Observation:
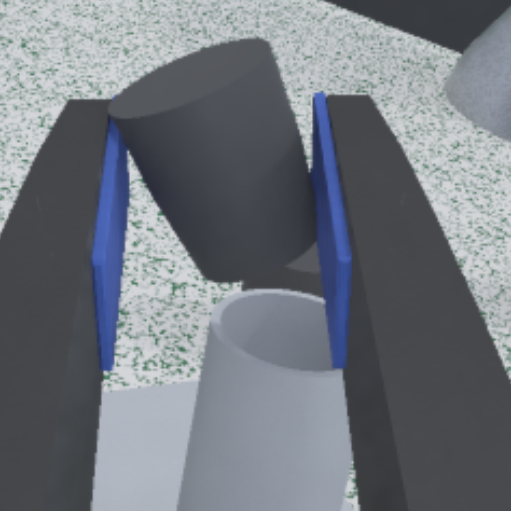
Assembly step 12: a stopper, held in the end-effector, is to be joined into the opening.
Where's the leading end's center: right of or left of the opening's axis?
Left

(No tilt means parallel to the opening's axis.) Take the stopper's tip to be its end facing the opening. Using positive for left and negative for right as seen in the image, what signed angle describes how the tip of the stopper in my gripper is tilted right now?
-30.5°

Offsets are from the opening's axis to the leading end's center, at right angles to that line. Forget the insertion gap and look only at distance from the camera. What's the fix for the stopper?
Move it away from the camera.

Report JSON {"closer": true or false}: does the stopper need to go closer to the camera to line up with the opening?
{"closer": false}

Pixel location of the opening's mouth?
(294, 330)

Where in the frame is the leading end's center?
(260, 247)

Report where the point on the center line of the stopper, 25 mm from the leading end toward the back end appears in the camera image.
(193, 88)

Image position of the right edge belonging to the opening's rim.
(368, 345)

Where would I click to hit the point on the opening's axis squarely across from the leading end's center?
(314, 230)

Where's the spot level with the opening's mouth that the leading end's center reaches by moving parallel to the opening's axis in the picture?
(241, 350)
